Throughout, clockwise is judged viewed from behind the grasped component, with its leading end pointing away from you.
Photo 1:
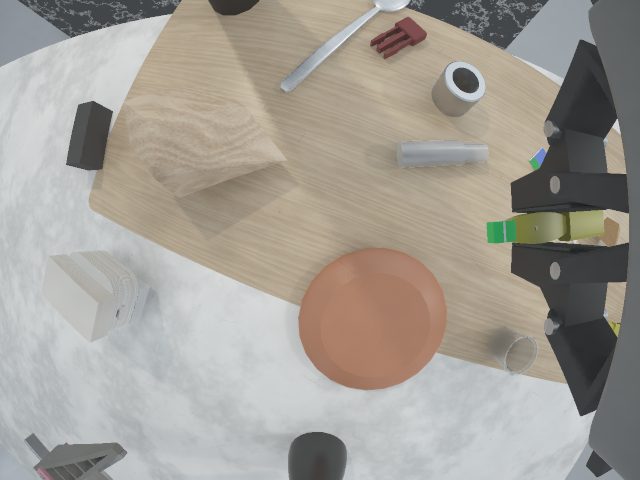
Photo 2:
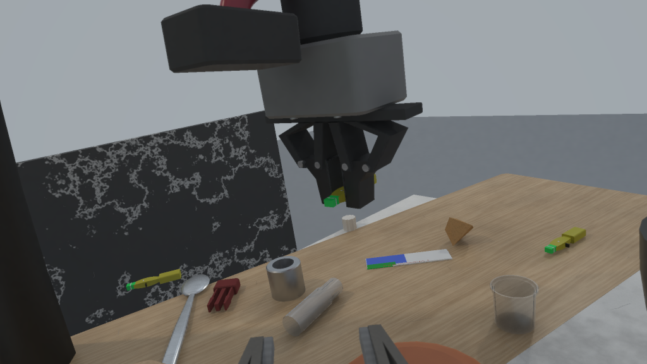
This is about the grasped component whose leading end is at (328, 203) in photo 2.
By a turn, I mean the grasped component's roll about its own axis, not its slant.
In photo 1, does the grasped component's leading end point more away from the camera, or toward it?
Toward
